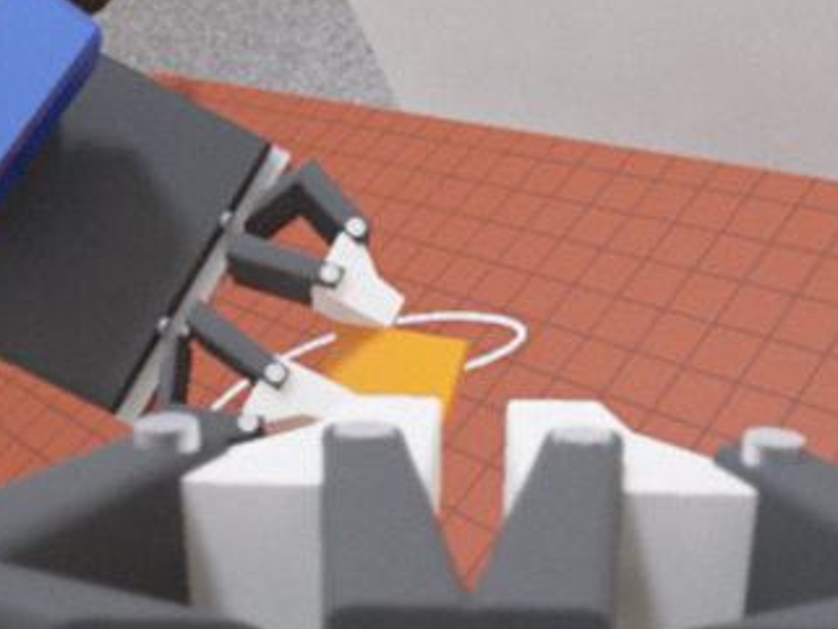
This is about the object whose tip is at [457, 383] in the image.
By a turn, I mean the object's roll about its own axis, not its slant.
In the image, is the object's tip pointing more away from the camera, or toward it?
toward
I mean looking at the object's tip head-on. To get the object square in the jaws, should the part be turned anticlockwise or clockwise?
clockwise
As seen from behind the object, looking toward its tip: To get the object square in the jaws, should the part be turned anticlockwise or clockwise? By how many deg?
anticlockwise, 12.9°
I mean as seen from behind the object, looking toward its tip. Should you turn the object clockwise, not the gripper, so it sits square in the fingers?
no
